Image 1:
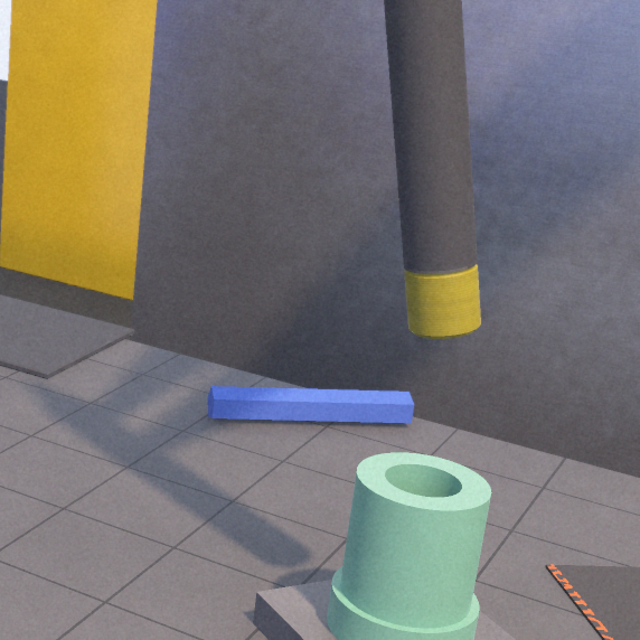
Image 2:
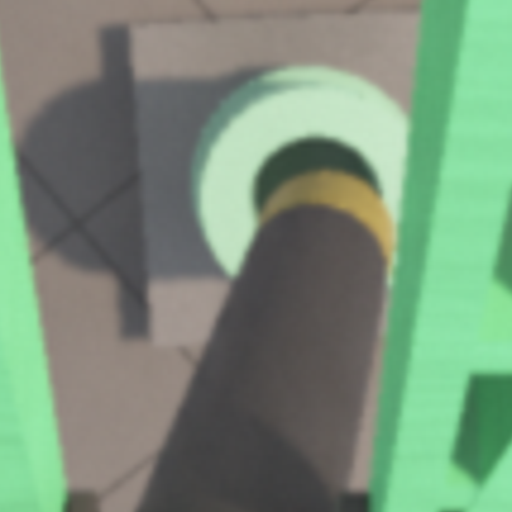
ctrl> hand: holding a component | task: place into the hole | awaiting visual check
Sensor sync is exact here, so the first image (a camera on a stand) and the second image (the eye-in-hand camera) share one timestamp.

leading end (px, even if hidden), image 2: (327, 234)
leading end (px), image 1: (444, 329)
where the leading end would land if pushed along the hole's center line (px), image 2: (315, 205)
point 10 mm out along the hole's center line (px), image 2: (319, 206)
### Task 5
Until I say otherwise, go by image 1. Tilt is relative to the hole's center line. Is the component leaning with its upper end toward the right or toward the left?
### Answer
Its upper end is leaning toward the left.
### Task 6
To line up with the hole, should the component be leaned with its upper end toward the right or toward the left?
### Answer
Its upper end should be leaned toward the right.
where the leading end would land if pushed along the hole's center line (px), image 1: (420, 480)
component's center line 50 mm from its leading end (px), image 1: (429, 103)
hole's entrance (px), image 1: (423, 480)
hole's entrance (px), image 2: (316, 200)
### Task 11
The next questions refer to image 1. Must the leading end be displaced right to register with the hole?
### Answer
yes
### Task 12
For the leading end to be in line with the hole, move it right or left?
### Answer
right
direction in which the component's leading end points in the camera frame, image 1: [0.14, 0.95, 0.26]
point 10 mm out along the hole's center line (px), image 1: (429, 440)
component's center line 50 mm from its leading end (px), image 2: (282, 381)
